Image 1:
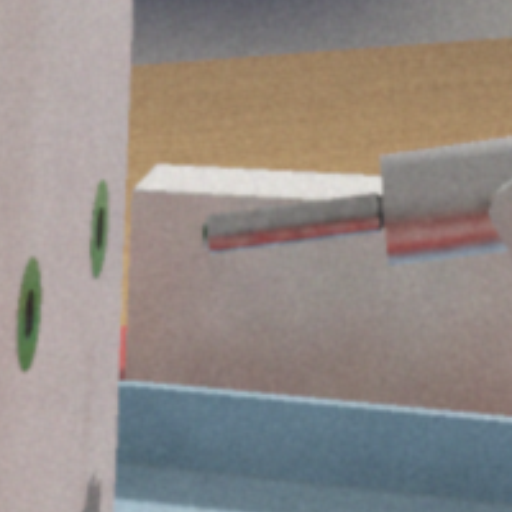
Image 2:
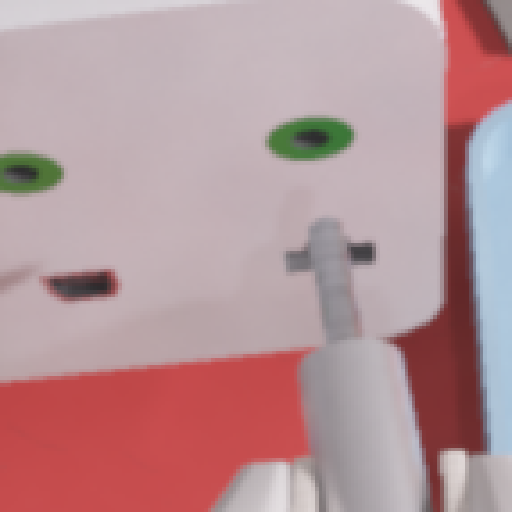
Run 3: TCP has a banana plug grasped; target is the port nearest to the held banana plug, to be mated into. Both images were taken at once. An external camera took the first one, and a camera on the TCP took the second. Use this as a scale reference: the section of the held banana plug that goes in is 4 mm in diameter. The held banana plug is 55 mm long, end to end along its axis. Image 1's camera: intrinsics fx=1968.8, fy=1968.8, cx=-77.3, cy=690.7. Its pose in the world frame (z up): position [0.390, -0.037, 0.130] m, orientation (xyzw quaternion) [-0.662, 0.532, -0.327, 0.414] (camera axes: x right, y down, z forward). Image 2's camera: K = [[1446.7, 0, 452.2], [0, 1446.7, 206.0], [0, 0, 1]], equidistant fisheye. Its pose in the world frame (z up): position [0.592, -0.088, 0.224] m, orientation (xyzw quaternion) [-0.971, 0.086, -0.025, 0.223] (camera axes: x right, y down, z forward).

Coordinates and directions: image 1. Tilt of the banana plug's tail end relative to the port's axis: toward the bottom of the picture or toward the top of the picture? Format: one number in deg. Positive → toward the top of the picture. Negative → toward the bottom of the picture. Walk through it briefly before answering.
Tip at (203, 235)
20 mm back along its center line: (405, 208)
If it were straight, that would be at (404, 246)
The difference has a component of 38.1 px toward the top of the picture
At about 10.38 px/mm, that's 38.1 / 10.38 = 3.7 mm
Its tail end leans asin(3.7 / 20) = 11° that way, so its tip points toward the bottom of the picture
Answer: +11
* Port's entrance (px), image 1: (99, 229)
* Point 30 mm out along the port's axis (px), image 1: (397, 245)
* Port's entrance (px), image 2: (310, 139)
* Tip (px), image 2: (324, 224)
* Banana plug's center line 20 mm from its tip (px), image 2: (352, 383)
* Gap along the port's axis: 10.7 mm
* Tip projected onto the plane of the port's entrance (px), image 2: (315, 139)
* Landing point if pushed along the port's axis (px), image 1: (100, 229)
